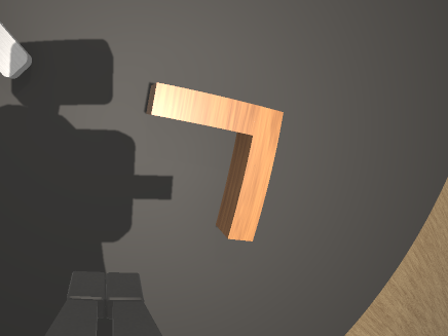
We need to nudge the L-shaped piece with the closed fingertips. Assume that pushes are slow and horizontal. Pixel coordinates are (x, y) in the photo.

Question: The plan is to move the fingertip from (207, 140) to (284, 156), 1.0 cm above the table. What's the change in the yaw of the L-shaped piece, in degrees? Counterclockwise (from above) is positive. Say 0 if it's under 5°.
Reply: 0

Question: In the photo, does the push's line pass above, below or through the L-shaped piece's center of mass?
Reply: Through it

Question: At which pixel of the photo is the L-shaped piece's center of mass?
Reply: (229, 146)

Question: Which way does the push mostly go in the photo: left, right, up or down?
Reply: right
